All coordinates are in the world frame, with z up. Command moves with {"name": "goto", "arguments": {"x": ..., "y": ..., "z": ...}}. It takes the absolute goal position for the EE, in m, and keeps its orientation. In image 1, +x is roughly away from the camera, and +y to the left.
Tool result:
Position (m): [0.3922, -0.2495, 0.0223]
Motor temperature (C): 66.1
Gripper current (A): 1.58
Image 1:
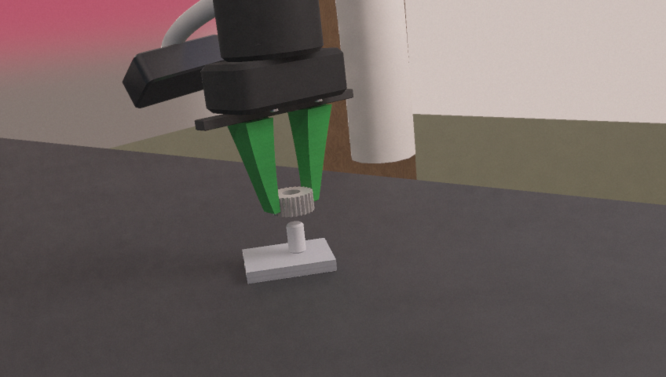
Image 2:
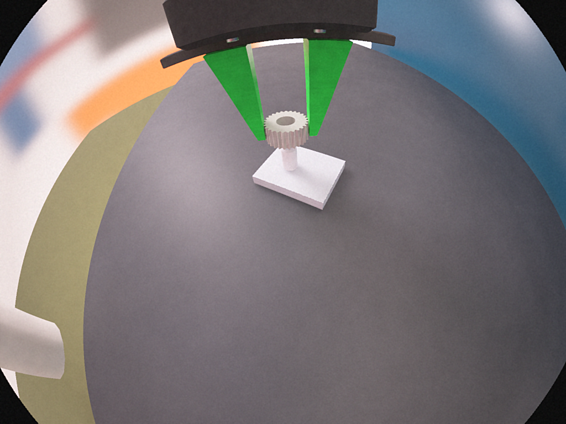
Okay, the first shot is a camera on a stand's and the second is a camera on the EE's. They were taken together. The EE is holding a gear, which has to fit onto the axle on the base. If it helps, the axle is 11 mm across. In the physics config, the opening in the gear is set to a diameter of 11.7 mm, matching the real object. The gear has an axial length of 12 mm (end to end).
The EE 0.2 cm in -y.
{"name": "goto", "arguments": {"x": 0.3922, "y": -0.2515, "z": 0.0223}}
